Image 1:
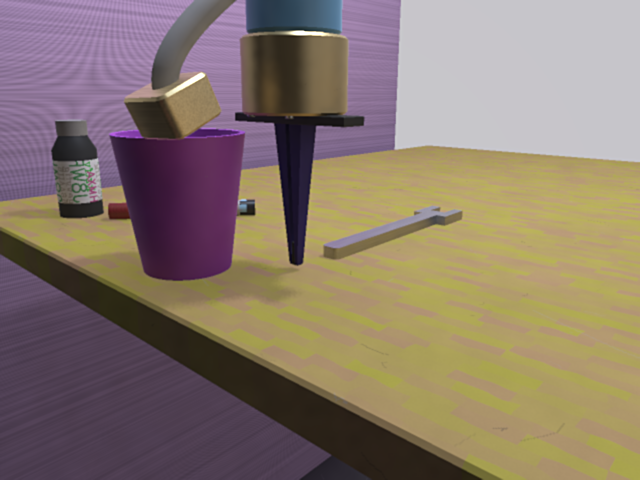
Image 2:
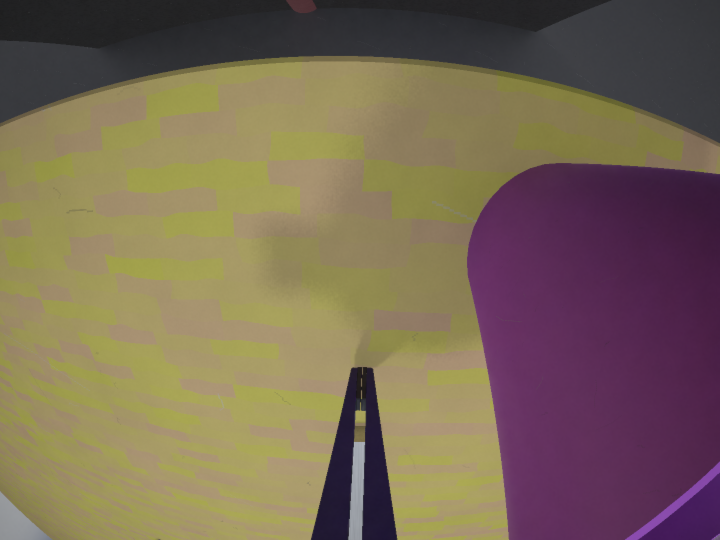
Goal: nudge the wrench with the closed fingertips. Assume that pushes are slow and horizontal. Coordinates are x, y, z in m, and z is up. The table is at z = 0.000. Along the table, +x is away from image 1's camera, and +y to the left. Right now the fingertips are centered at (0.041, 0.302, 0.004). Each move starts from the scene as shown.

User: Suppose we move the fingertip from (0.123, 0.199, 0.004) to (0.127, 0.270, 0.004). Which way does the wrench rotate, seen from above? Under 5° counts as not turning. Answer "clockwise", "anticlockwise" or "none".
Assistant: clockwise

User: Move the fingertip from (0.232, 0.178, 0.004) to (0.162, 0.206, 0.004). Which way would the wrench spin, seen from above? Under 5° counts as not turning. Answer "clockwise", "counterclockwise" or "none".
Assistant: none

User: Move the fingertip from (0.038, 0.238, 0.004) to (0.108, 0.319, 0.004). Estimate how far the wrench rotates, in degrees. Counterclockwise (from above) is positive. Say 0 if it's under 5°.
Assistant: -24
